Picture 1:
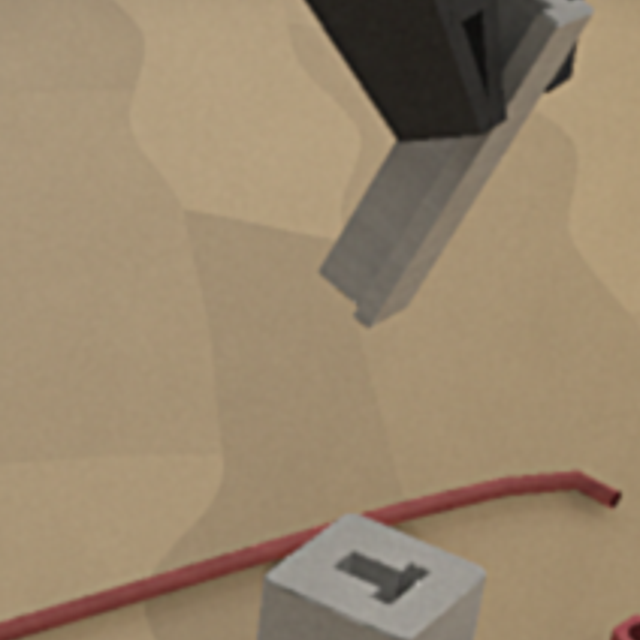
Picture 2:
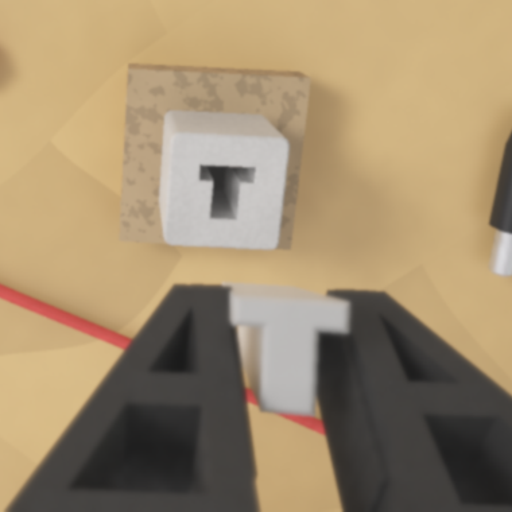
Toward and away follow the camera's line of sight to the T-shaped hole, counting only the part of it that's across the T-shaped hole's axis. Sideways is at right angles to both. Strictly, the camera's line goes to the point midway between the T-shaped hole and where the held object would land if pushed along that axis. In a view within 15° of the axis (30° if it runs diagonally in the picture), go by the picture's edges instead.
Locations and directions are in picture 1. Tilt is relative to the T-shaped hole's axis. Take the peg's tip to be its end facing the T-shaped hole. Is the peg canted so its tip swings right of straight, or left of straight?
Left

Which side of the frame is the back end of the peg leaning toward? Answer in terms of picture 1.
Right

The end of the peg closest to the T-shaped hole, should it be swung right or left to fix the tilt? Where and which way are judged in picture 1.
It should be swung right.

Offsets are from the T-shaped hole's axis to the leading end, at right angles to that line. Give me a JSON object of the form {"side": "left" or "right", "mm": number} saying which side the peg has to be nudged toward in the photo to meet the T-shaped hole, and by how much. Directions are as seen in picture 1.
{"side": "right", "mm": 7}

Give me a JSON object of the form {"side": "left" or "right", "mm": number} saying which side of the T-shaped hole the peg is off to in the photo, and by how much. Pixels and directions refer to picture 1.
{"side": "left", "mm": 7}

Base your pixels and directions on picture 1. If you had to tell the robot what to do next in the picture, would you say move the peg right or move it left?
I'd say move it right.

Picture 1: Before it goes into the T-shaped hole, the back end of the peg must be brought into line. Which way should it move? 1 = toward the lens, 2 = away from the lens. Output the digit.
2

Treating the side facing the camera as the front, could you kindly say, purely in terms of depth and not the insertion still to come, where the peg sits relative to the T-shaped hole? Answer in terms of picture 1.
Behind it

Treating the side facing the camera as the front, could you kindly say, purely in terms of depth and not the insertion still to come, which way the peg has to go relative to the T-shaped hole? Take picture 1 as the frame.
Toward the front

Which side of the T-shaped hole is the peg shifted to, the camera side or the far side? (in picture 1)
The far side, 3 mm.
